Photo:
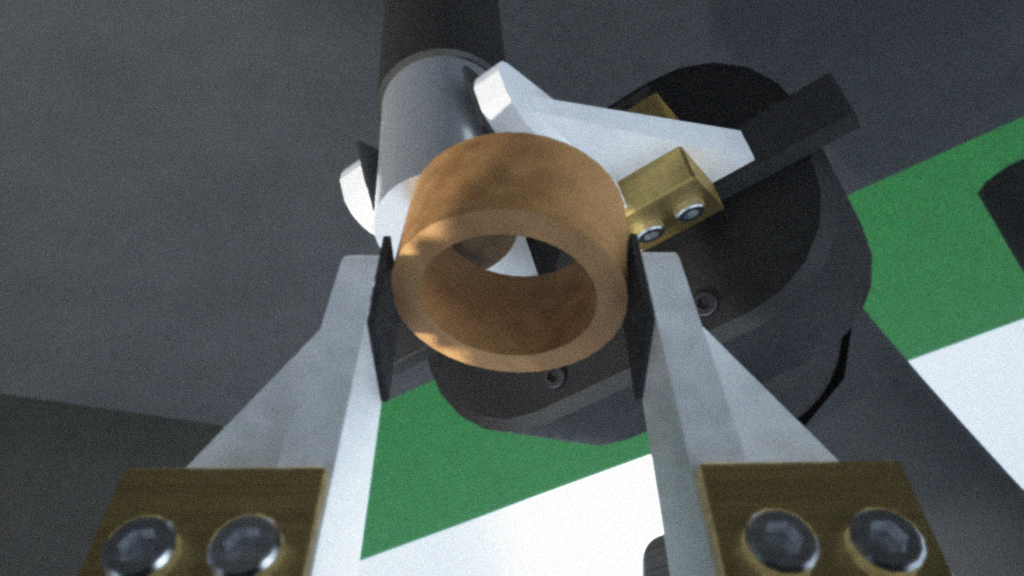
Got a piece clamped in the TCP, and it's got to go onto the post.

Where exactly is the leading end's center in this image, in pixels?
(517, 220)
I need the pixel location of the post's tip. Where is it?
(446, 228)
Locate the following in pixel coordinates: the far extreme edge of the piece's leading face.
(519, 293)
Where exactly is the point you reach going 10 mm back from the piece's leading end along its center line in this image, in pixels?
(511, 272)
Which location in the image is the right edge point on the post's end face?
(518, 223)
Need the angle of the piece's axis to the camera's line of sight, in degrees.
42°
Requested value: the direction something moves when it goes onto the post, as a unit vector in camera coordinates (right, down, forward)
[-0.07, -0.72, 0.69]
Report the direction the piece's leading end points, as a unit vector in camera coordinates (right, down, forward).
[0.08, -0.72, 0.69]
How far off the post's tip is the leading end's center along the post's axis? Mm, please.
2.3 mm
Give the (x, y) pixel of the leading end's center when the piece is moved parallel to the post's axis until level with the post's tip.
(516, 209)
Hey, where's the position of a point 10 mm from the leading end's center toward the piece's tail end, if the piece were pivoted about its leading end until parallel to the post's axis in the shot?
(523, 272)
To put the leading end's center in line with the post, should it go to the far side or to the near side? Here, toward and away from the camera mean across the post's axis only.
Far side
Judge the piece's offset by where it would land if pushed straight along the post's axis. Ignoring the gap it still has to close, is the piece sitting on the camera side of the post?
Yes
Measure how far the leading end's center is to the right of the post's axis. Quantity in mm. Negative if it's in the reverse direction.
9.8
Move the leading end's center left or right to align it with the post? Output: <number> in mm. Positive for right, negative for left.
-9.8
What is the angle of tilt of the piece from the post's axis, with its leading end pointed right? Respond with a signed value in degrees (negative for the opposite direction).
9
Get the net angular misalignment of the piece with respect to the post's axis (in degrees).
9°
